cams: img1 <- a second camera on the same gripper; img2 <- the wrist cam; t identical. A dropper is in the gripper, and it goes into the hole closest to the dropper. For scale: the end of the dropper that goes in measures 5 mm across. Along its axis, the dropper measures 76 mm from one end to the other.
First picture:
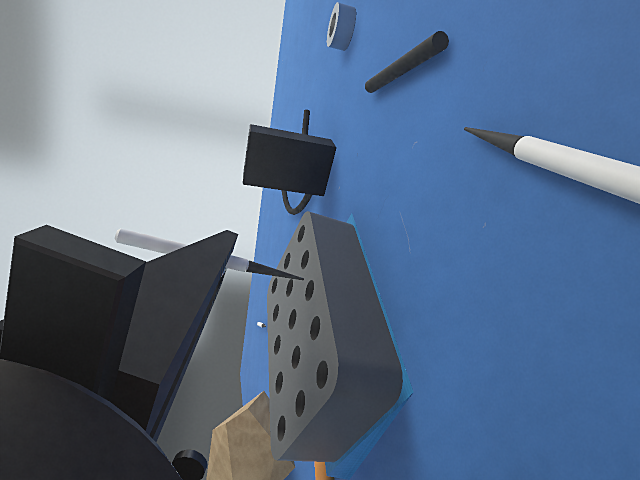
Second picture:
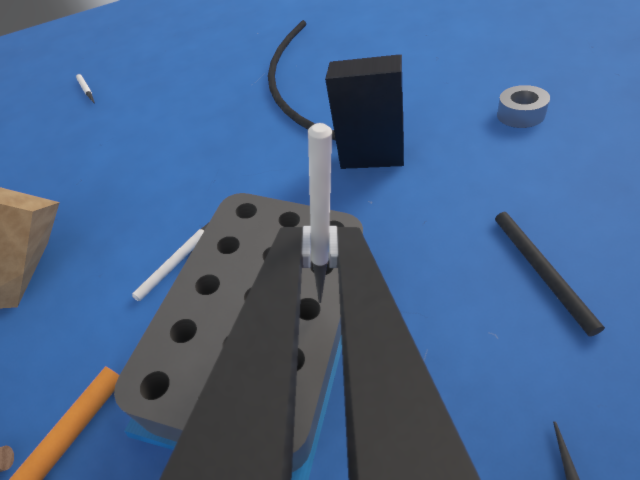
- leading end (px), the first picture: [303, 279]
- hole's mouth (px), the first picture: [309, 290]
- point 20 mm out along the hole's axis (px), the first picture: [267, 281]
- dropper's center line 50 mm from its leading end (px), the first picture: [187, 251]
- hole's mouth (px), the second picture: [307, 308]
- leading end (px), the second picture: [320, 302]
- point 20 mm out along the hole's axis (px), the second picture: [306, 279]
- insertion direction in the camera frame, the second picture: [0.00, 0.63, 0.78]
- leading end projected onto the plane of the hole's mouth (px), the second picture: [320, 308]
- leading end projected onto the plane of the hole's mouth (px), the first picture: [313, 281]

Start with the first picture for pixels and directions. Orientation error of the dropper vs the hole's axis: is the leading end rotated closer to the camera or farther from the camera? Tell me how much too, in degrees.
closer, 1 degree

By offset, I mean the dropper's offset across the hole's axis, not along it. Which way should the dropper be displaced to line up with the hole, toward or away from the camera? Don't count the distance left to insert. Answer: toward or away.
away

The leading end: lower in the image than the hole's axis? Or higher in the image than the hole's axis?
higher

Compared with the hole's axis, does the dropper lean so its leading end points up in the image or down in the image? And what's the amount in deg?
down, 1 degree
